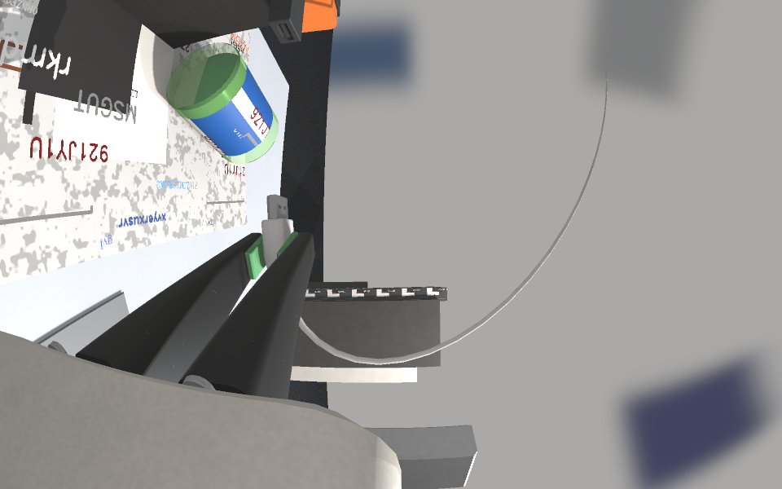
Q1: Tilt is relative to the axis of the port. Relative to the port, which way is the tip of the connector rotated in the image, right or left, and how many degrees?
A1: Left, 2 degrees

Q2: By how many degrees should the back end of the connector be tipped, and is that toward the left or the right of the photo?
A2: 2°, toward the left.

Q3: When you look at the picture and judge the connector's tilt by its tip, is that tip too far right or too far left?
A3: The tip is too far left.
